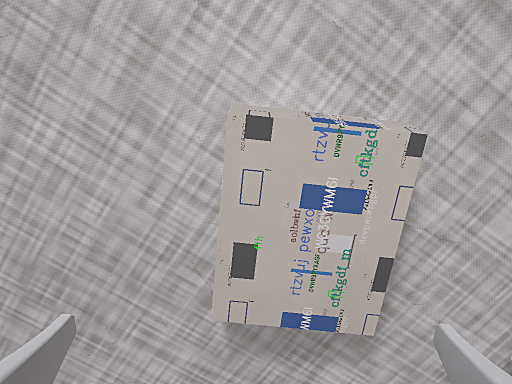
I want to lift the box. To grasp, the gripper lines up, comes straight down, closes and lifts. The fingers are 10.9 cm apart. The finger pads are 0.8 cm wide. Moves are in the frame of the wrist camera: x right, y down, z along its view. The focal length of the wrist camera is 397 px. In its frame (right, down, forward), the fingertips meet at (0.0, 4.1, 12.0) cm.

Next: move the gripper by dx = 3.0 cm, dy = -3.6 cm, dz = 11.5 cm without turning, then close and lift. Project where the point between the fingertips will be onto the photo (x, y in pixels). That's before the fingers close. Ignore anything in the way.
(306, 201)

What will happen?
It's held firmly, and lifts cleanly.
